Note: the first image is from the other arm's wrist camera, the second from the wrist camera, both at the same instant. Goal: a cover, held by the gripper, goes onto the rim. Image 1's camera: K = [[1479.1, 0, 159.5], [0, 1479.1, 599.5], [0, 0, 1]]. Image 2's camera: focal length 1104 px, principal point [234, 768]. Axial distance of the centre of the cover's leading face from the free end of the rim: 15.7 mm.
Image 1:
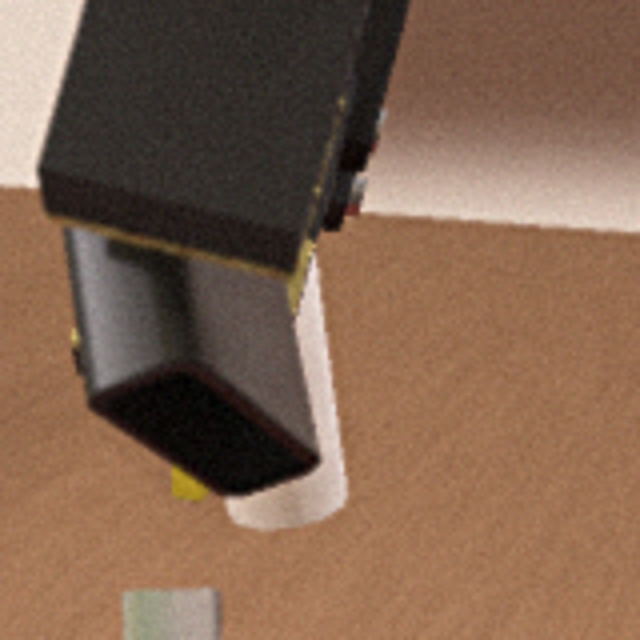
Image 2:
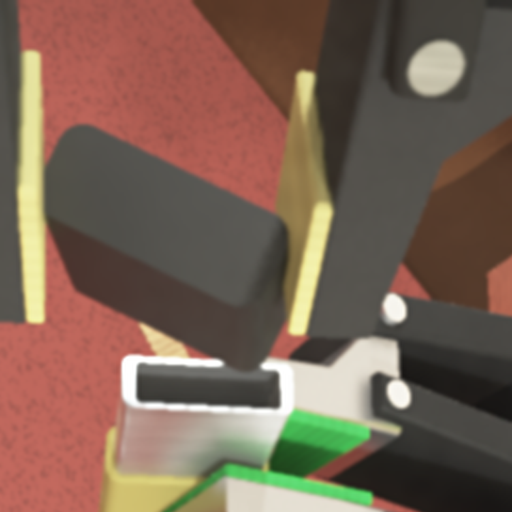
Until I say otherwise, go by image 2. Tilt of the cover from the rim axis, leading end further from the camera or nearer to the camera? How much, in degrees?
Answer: Further, 10°
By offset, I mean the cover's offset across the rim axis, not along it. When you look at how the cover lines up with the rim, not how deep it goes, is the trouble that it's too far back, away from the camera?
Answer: Yes
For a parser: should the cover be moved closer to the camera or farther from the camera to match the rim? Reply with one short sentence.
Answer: It should be moved closer to the camera.
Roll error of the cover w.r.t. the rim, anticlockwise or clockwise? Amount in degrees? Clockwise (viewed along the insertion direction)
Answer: Clockwise, 28°
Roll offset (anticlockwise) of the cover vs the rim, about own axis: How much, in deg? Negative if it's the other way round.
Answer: -28
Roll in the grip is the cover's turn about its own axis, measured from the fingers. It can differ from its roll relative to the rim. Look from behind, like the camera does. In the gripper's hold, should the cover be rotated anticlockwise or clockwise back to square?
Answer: It should be rotated anticlockwise by 27 degrees.
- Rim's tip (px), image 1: [172, 613]
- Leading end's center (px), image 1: [212, 437]
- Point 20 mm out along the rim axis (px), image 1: [166, 367]
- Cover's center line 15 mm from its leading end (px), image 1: [185, 285]
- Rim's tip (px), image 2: [208, 385]
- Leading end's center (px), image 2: [178, 294]
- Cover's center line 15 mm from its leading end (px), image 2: [165, 235]
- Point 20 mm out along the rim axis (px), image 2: [231, 307]
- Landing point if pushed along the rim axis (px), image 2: [165, 357]
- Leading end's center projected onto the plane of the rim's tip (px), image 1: [217, 623]
